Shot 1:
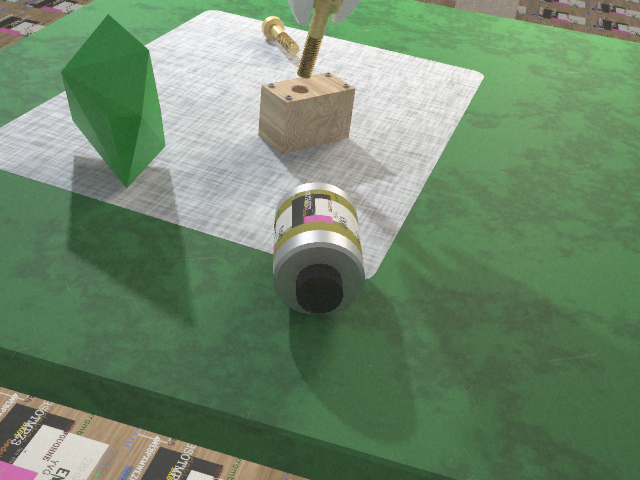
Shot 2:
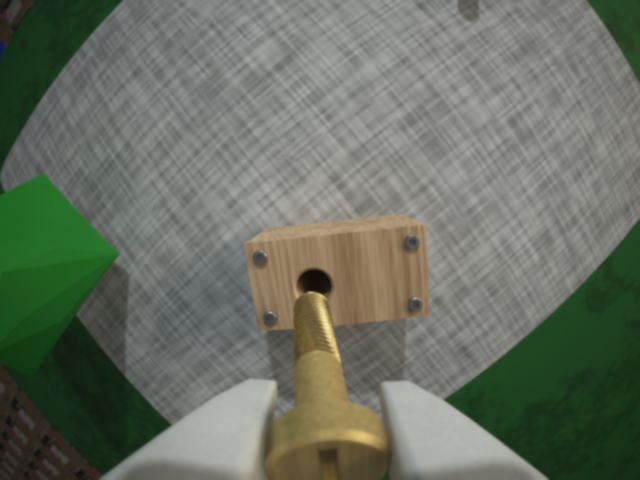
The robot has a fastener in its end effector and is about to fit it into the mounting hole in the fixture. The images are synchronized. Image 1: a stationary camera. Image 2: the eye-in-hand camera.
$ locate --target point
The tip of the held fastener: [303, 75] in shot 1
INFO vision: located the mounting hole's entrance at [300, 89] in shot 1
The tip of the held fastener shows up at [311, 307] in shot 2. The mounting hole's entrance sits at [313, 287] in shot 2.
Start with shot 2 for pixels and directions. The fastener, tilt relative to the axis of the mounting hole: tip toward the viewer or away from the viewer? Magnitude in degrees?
toward, 6 degrees
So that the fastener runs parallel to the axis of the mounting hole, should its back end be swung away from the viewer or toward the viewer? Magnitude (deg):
toward, 6 degrees
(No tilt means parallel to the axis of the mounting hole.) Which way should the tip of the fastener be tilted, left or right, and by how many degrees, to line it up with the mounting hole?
Right, 9 degrees
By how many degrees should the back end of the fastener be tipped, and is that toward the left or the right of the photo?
9°, toward the left.
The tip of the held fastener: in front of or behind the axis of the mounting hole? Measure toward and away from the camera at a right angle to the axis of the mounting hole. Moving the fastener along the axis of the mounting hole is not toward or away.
behind
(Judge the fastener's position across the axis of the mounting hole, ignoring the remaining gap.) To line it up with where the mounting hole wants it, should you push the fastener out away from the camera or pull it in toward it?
Pull in
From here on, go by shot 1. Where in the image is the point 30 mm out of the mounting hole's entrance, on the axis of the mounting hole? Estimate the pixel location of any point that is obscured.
[303, 51]
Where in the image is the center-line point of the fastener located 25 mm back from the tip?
[312, 44]
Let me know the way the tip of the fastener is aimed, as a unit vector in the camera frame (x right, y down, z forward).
[-0.28, 0.76, 0.59]
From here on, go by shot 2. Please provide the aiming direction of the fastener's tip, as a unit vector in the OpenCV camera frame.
[-0.10, -0.30, 0.95]
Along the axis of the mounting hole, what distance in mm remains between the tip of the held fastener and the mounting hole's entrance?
12.6 mm
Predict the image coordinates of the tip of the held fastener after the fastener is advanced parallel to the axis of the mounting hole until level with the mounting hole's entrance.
[314, 295]
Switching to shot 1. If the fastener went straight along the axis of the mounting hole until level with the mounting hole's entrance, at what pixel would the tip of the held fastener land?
[302, 90]
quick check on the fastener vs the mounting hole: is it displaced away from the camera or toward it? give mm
toward the camera, 2.4 mm
